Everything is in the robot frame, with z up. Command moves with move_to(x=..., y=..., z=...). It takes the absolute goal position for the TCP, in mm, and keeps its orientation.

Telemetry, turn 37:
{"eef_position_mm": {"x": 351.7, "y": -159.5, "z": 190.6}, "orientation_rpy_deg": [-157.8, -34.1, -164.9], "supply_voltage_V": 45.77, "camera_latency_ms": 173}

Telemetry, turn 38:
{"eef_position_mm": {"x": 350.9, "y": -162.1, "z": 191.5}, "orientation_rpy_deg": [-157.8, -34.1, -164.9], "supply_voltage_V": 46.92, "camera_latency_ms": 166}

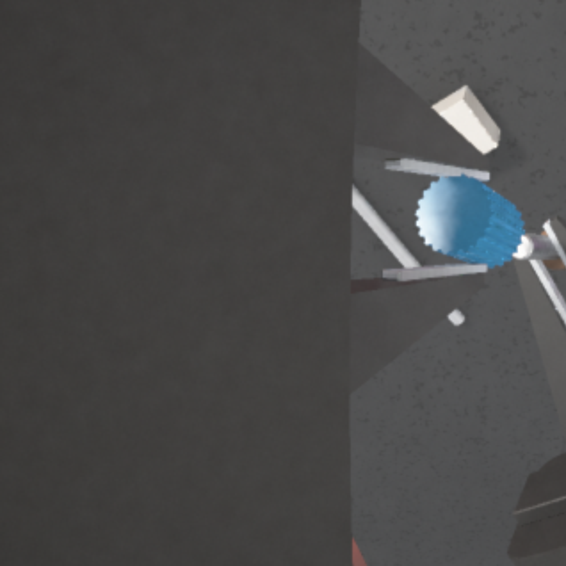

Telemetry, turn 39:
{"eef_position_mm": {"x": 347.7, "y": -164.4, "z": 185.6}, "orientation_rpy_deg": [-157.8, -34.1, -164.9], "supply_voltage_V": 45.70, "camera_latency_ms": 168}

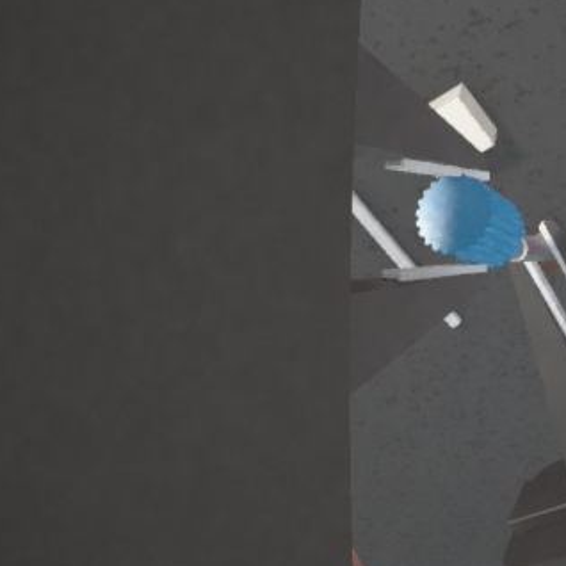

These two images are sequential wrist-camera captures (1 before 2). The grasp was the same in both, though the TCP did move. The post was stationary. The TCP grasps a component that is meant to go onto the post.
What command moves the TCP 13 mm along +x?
move_to(x=360.7, y=-164.4, z=185.6)

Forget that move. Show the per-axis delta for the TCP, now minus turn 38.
{"x": -3.2, "y": -2.3, "z": -5.9}

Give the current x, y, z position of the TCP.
{"x": 347.7, "y": -164.4, "z": 185.6}
